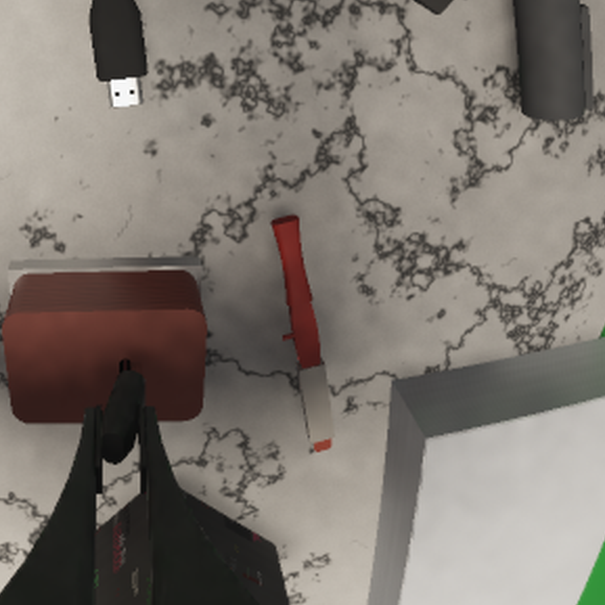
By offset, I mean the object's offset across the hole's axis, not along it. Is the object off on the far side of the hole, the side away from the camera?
No

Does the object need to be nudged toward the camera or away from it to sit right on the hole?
Away from it

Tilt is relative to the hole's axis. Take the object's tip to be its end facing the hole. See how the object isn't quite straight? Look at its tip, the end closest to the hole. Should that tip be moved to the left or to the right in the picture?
Left

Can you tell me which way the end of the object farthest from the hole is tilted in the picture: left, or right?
Left

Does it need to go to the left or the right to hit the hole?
left

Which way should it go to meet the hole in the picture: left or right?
Left
